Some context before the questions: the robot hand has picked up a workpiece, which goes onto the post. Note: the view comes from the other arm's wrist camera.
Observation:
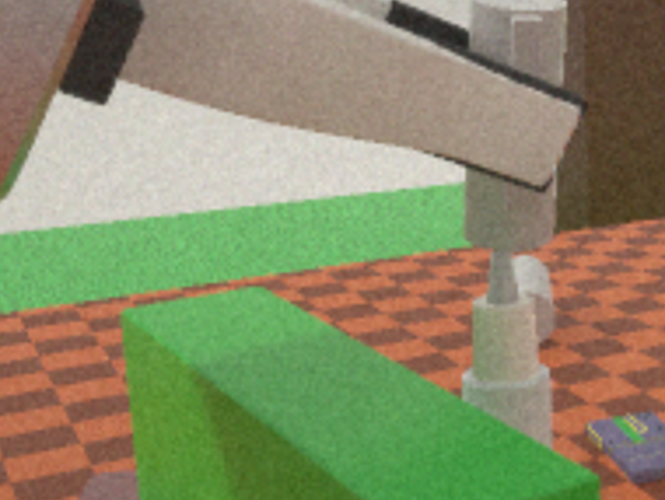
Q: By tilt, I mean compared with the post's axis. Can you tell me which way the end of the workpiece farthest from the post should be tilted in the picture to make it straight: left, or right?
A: Left
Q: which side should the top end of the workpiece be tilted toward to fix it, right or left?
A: left
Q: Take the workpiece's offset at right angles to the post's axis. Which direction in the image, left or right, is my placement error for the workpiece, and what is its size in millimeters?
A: Right, 2 mm
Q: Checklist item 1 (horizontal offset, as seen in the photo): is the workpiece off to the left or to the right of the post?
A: Right
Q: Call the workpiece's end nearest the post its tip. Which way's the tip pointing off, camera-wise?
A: Away from the camera.
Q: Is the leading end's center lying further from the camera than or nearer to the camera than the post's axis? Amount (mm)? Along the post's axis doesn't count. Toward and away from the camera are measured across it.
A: Hard to tell from this view: probably between 11 mm nearer and 3 mm further. I'd look again from closer, or from another side.
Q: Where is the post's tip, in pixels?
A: [501, 252]
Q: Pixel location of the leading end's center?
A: [508, 234]
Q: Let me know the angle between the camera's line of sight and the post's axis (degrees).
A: 76
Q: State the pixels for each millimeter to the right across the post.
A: 4.8
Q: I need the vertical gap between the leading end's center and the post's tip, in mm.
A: 4
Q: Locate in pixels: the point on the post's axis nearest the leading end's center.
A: [500, 235]
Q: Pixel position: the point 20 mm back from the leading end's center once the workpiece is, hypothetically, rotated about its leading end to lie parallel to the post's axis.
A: [504, 142]
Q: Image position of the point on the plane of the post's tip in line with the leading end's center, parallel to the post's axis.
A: [509, 251]
